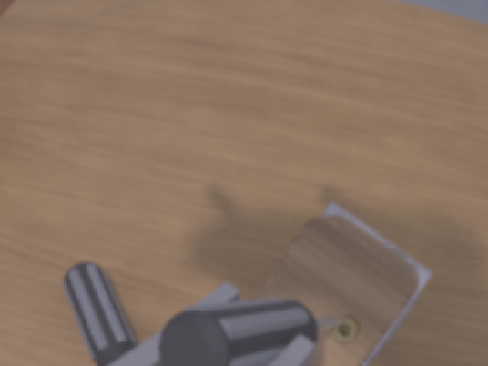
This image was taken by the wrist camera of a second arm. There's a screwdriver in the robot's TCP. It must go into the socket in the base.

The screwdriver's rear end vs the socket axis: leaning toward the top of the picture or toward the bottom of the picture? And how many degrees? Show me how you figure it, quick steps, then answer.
Leading end at [333, 321]
50 mm back along its center line: [279, 333]
If it were straight, that would be at [286, 350]
The difference has a component of 16.1 px toward the top of the picture
At about 2.87 px/mm, that's 16.1 / 2.87 = 5.6 mm
Its rear end leans asin(5.6 / 50) = 6° that way, so its leading end points toward the bottom of the picture
Answer: 6° up
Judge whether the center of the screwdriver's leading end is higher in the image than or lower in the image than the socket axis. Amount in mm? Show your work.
Leading end at [333, 321], socket at [343, 330]
Gap along the axis ≈ 5.8 mm
Pushed straight in, it lands at [337, 318]
Its miss has a component of 11.4 px toward the top of the picture
Scale that way ≈ 2.3 px/mm
Offset = 11.4 / 2.3 = 5.0 mm
Answer: 5.0 mm higher
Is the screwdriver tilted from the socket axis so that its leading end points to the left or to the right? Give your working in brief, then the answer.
Leading end at [333, 321]
50 mm back along its center line: [279, 333]
If it were straight, that would be at [286, 350]
The difference has a component of 7.7 px to the left
At about 2.75 px/mm, that's 7.7 / 2.75 = 2.8 mm
Its rear end leans asin(2.8 / 50) = 3° that way, so its leading end points to the right
Answer: right
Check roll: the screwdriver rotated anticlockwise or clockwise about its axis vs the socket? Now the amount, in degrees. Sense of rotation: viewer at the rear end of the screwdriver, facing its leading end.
Hard to tell from this view: probably between 23° clockwise and 17° anticlockwise. I'd look again from closer, or from another side.
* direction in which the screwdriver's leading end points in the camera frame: [0.56, 0.04, 0.82]
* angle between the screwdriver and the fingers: 42°
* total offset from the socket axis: 5.8 mm
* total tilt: 7°
